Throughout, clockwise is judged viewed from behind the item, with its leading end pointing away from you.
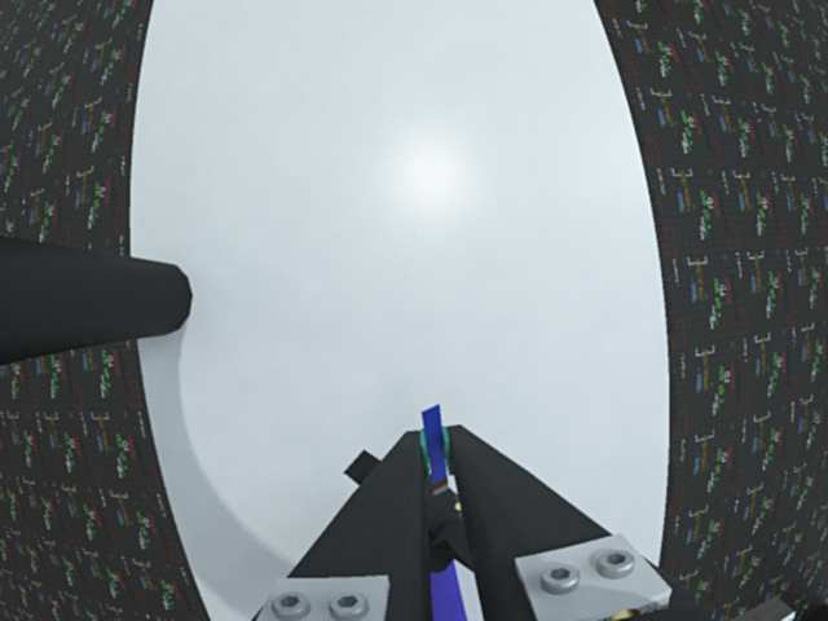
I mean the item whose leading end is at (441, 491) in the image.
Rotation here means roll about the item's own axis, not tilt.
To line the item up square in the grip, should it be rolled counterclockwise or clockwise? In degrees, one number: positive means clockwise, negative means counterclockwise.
23
